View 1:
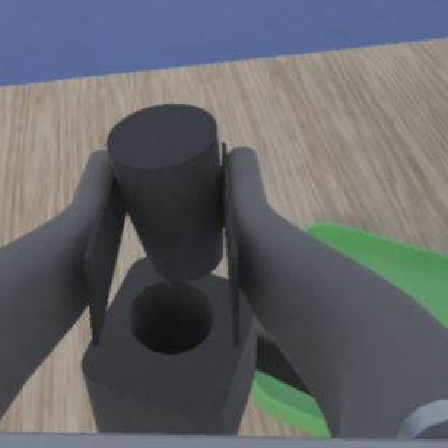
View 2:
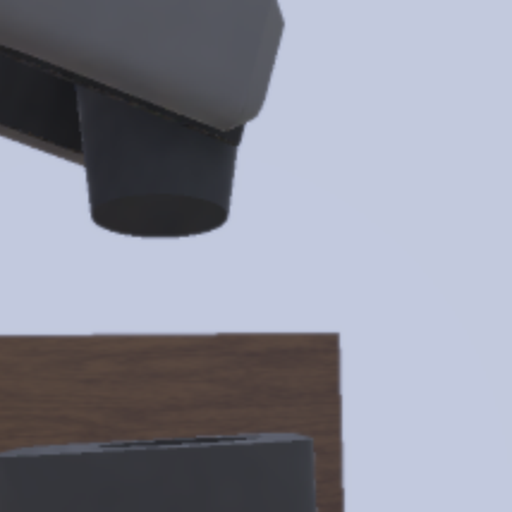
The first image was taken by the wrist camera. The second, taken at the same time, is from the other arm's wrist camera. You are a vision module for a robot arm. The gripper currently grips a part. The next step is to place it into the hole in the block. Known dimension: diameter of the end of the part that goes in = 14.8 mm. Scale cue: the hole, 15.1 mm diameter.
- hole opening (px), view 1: [171, 315]
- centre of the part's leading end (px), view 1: [186, 253]
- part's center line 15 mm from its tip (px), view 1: [170, 178]
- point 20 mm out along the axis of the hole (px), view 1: [164, 241]
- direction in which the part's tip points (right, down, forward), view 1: [0.19, 0.85, 0.50]
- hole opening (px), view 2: [179, 441]
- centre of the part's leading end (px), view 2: [159, 217]
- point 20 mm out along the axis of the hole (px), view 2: [167, 218]
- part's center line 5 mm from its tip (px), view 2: [160, 160]
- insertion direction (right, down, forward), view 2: [0.06, 0.99, 0.09]
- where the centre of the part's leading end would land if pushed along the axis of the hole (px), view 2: [172, 443]
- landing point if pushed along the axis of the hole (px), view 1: [190, 325]

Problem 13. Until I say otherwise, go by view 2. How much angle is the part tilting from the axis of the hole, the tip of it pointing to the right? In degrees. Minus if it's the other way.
-4

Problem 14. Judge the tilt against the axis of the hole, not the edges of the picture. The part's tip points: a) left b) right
a

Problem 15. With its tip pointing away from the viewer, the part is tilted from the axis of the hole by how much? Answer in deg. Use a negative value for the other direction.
-8

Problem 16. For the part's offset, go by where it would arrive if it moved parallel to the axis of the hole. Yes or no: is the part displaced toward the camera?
Yes

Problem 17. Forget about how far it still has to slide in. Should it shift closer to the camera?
No

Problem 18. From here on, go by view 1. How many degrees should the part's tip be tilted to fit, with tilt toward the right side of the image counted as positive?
-6°

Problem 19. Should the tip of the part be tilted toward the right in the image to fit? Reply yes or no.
no

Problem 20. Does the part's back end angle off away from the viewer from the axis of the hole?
yes

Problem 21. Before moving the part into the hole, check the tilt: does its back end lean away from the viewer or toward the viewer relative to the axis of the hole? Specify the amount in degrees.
7° away
